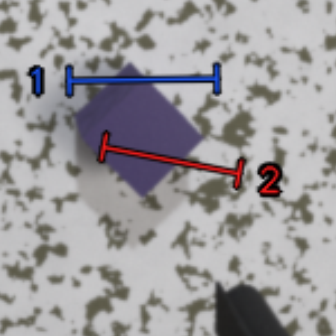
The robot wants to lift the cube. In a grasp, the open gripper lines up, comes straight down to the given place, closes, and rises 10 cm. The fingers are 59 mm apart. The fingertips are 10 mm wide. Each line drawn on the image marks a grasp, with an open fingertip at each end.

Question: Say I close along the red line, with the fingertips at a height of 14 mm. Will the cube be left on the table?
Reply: Yes
